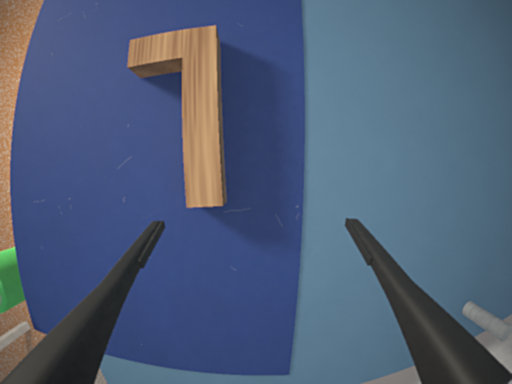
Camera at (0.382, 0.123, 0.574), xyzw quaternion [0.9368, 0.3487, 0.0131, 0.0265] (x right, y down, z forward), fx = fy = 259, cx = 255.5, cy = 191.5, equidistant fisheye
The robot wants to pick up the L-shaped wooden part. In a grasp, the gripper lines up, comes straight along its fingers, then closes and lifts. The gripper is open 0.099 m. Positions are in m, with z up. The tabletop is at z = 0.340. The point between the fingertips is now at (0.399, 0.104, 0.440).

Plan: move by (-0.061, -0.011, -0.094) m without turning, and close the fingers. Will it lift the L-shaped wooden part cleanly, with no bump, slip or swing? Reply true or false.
true

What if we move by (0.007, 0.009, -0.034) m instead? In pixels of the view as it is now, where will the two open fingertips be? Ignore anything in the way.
(196, 211) and (343, 209)

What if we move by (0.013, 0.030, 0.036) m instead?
(203, 205) and (429, 201)
